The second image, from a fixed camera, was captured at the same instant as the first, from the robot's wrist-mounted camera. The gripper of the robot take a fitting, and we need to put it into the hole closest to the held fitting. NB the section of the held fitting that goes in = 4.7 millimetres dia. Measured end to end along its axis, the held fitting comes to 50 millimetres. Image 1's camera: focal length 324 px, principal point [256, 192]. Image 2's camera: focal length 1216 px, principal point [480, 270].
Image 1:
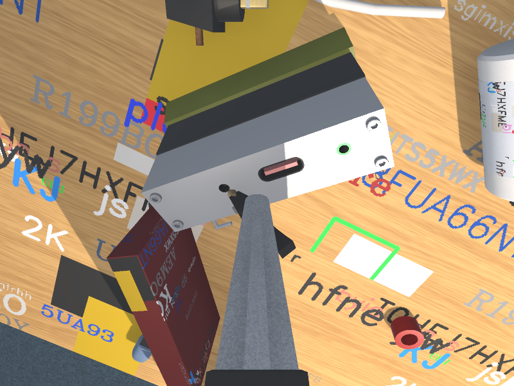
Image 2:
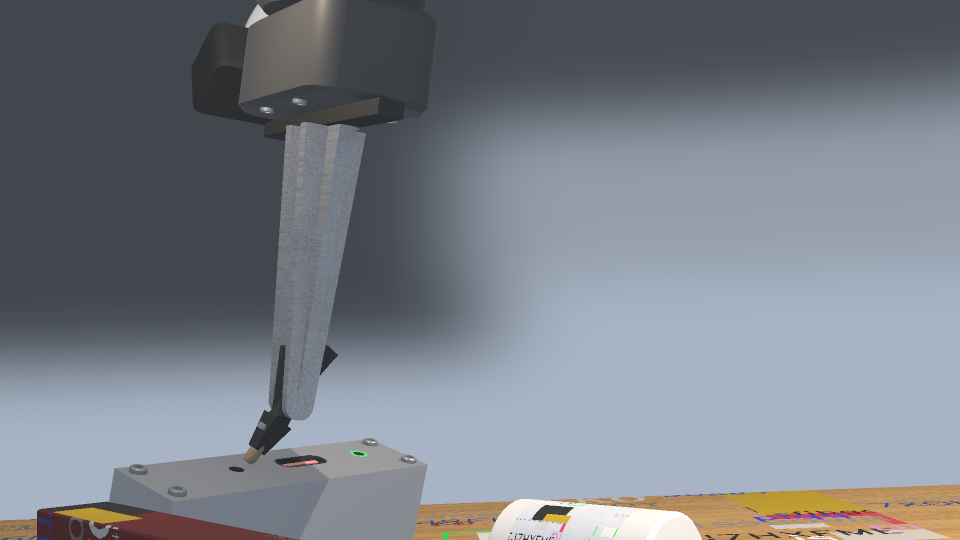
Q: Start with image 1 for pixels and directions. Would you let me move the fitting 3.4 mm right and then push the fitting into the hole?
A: Not yet. That move goes the wrong way. Tilt the fitting's rear end 29 degrees left and 14 degrees away from the camera, pivoting on its tip. Move the fitting 3.4 mm left. Then guide it straight in.
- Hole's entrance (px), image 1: [224, 188]
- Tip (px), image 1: [230, 192]
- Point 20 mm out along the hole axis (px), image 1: [220, 216]
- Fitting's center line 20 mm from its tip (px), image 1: [250, 211]
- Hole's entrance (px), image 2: [236, 469]
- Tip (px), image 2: [247, 462]
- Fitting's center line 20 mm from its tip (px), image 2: [280, 415]
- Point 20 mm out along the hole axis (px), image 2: [246, 414]
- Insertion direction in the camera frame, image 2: [-0.19, 0.97, 0.12]
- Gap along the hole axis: 2.8 mm
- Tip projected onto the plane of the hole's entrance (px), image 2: [246, 469]
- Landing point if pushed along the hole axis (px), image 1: [230, 188]

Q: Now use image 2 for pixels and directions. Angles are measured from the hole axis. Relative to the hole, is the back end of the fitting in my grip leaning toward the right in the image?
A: Yes

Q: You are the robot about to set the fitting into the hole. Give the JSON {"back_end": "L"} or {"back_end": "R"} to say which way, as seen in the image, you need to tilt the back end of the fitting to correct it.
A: {"back_end": "L"}
